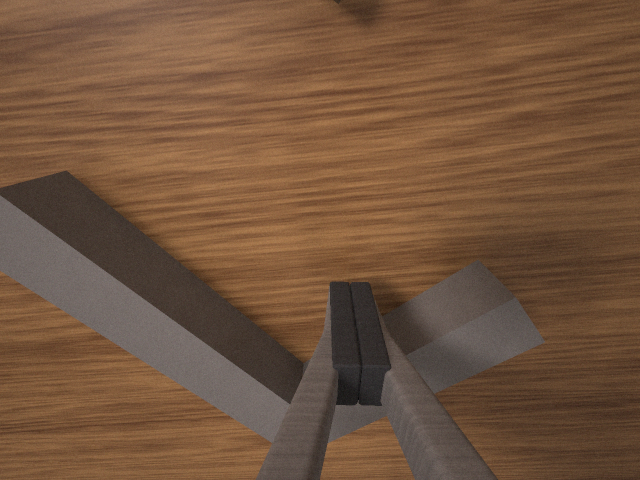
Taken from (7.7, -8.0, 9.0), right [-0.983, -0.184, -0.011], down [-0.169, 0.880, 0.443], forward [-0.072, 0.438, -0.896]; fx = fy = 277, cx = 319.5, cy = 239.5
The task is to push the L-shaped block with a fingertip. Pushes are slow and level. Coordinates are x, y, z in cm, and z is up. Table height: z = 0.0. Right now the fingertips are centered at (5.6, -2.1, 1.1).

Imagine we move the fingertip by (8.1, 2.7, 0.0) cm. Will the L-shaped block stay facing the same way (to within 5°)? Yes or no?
No
